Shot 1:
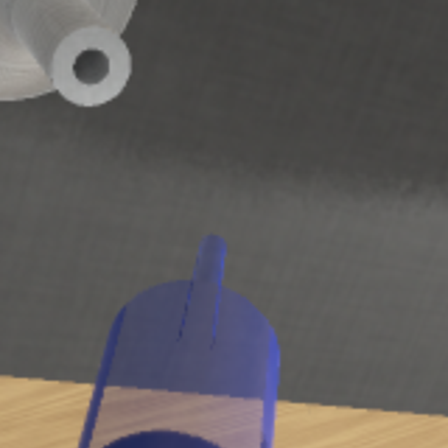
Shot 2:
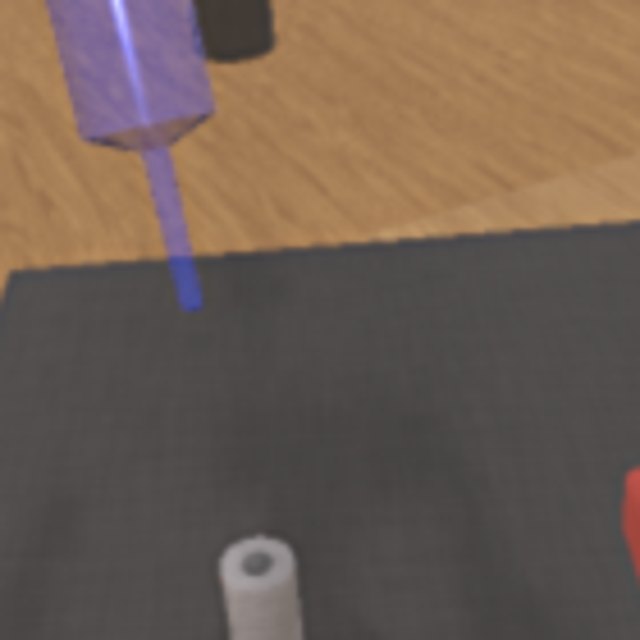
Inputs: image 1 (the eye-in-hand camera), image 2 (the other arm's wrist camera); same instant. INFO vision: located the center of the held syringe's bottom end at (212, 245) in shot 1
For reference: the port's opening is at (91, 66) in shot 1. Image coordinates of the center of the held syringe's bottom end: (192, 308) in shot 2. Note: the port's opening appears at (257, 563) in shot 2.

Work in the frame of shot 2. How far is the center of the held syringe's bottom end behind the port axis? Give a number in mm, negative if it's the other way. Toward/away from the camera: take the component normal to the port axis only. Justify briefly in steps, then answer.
Shot 2: tip at (192, 308), port at (257, 563)
Shot 1: tip at (212, 245), port at (91, 66)
Let g be the gap along the axis, d the offset away from shot 2's camera, and s the offset to the right in shot 2
s ≈ -3.8 mm
In shot 2 it looks 34.2 mm out along the axis: 0.71 g + 0.7 d + 0.01 s = 34.2
In shot 1 it looks 24.0 mm out along the axis: 0.44 g - 0.66 d - 0.61 s = 24.0
Solving: g = 48.6 mm, d = -0.4 mm
So: -0.4
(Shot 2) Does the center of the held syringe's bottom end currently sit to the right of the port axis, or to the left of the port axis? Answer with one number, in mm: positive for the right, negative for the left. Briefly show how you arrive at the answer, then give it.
Tip at (192, 308), port at (257, 563)
Gap along the axis ≈ 48.6 mm
Pushed straight in, it lands at (233, 569)
Its miss has a component of 24.5 px to the left
Scale that way ≈ 6.42 px/mm
Offset = 24.5 / 6.42 = 3.8 mm
So: -3.8
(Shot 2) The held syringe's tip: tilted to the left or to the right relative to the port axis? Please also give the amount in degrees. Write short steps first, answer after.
Tip at (192, 308)
30 mm back along its center line: (138, 81)
If it were straight, that would be at (160, 95)
The difference has a component of 21.2 px to the left
At about 8.19 px/mm, that's 21.2 / 8.19 = 2.6 mm
Its back end leans asin(2.6 / 30) = 5° that way, so its tip points to the right
So: Right, 5°
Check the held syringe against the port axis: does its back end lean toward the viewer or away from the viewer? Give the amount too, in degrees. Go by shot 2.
Away, 25°
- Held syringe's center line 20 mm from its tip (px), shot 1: (197, 334)
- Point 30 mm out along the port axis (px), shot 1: (162, 151)
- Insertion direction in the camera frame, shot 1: [-0.43, -0.54, 0.72]
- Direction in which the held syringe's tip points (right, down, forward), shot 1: [0.00, -0.57, 0.82]
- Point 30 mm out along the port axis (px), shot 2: (236, 412)
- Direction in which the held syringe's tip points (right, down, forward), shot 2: [0.21, 0.96, 0.19]
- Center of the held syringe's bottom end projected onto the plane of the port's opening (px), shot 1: (90, 93)
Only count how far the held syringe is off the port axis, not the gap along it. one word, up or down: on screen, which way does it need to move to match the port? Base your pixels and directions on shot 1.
up
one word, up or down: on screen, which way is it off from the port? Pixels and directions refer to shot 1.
down
